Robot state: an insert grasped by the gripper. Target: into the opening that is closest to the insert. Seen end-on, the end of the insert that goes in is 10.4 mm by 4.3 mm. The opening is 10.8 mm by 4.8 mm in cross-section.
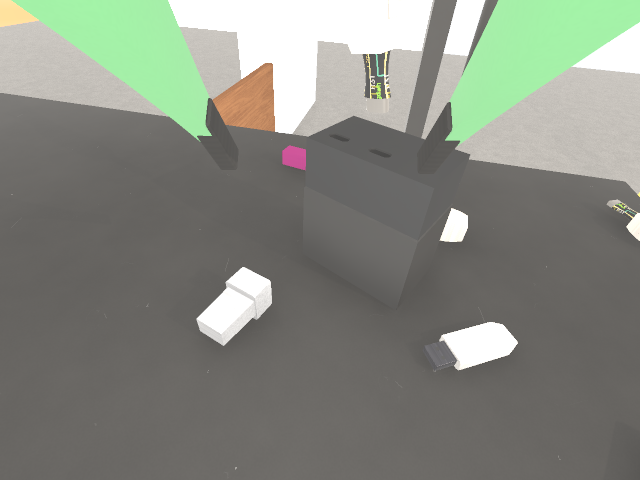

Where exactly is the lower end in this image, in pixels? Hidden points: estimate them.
(377, 111)
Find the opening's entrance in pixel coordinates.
(379, 152)
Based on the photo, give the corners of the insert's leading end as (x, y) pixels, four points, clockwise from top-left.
(366, 111), (371, 108), (389, 110), (384, 113)
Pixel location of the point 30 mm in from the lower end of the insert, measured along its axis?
(375, 32)
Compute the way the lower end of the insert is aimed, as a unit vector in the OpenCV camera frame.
[0.14, 0.80, 0.59]
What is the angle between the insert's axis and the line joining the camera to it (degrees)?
74 degrees
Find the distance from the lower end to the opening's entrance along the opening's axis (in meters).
0.0208 m
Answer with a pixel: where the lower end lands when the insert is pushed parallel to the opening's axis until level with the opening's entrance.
(370, 154)
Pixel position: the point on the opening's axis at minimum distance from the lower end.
(387, 109)
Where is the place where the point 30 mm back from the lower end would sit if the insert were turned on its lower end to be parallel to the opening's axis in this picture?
(390, 32)
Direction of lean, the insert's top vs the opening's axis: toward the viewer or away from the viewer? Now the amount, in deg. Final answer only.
Away, 2 degrees
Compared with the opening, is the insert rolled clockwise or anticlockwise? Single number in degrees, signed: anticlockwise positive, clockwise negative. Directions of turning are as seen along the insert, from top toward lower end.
-4
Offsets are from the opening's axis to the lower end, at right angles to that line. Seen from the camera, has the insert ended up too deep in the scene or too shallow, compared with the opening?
Too shallow
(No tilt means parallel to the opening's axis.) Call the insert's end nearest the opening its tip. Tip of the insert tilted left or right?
Right
